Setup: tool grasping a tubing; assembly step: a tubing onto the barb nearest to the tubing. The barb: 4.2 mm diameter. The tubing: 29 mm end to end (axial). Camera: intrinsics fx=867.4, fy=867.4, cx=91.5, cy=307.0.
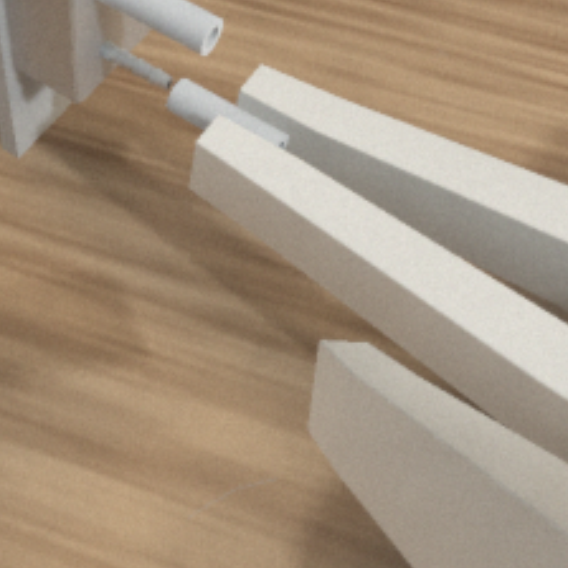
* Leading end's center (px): (176, 93)
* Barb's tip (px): (169, 84)
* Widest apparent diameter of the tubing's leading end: 36 px
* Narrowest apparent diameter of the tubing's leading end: 13 px
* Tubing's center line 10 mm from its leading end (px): (210, 113)
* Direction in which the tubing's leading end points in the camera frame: [-0.78, -0.54, 0.32]
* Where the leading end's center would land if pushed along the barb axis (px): (168, 89)

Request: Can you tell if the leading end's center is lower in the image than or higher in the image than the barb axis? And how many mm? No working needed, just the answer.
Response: Lower, 1 mm

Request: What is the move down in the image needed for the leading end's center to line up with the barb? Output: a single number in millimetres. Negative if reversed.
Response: -1

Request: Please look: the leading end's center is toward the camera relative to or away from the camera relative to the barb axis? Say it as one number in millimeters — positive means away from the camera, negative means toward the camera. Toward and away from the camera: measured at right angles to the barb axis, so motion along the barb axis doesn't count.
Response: 2
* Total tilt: 2.2 degrees
